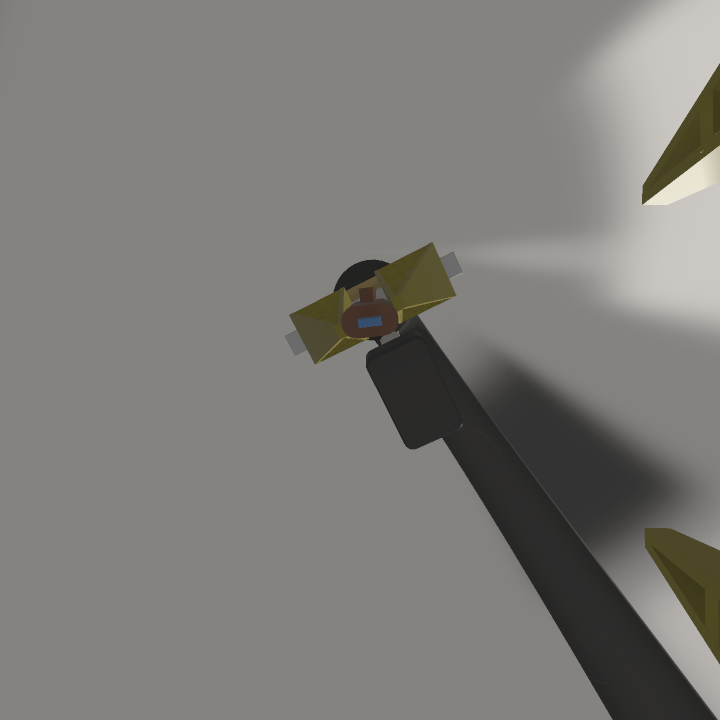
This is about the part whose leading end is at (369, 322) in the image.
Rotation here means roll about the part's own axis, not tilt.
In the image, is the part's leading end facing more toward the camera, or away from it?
Toward

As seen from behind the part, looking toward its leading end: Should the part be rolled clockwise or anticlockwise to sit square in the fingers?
Clockwise

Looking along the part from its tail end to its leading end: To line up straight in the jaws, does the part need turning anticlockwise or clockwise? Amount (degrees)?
19° clockwise
